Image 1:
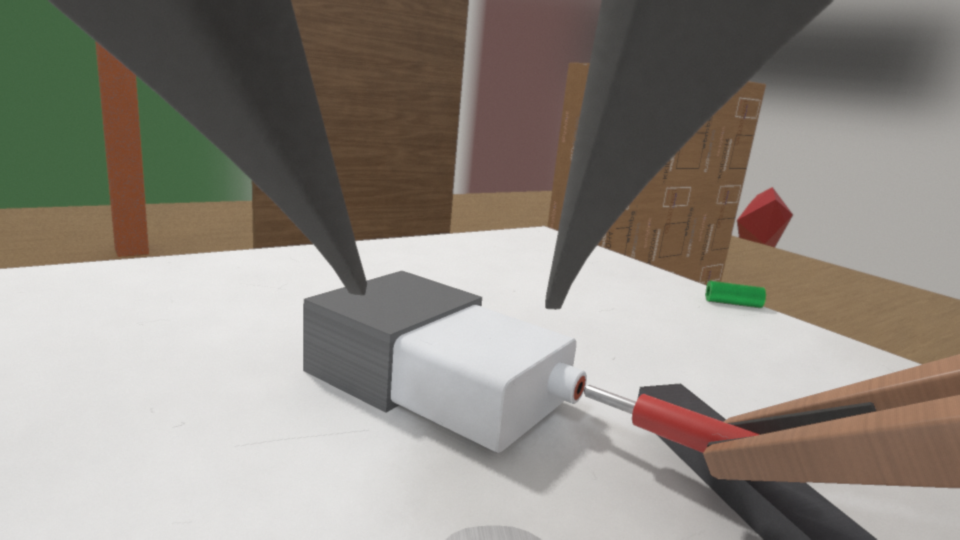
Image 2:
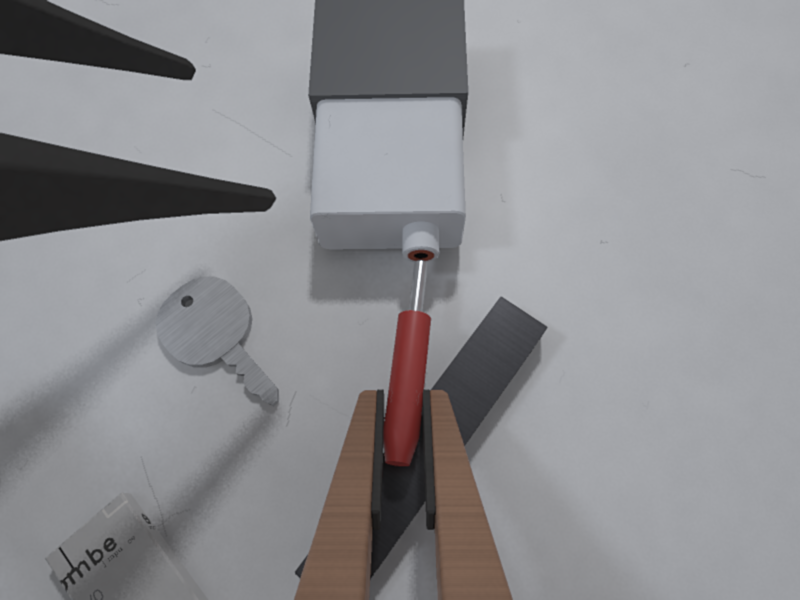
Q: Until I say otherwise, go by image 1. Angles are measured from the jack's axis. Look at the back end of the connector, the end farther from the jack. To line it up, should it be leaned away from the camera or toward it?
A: Away
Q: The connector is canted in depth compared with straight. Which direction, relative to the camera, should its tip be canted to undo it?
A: Toward the camera
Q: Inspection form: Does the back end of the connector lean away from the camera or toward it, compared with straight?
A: The back end leans 8° toward the camera.
